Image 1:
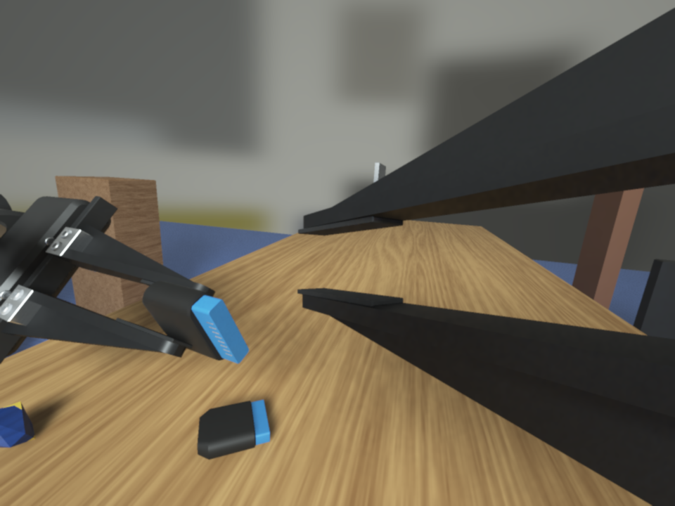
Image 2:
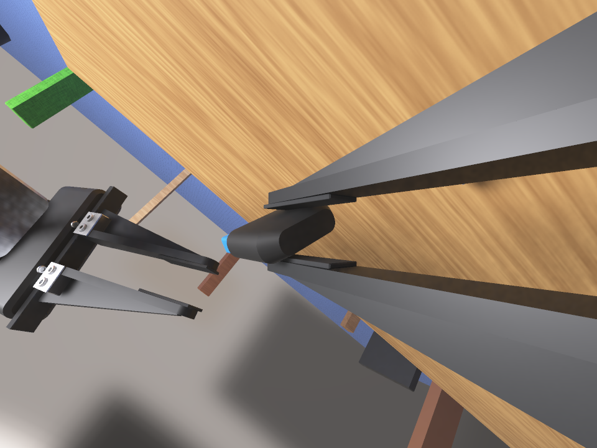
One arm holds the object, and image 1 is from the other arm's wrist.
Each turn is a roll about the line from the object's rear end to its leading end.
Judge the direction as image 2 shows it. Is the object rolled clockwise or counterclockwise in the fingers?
Counterclockwise
